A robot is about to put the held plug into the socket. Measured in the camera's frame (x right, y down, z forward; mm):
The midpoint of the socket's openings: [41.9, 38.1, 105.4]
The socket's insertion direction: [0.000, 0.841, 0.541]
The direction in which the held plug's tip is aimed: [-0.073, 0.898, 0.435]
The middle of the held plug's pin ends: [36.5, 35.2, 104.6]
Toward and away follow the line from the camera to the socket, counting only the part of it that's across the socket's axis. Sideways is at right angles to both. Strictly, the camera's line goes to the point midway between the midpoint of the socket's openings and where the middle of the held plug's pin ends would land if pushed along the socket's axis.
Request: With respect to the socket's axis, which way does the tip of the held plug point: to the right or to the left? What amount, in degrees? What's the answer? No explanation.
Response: 0°
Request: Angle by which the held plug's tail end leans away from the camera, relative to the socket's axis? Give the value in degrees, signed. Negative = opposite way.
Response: 8
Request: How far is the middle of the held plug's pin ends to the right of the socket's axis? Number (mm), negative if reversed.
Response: -5
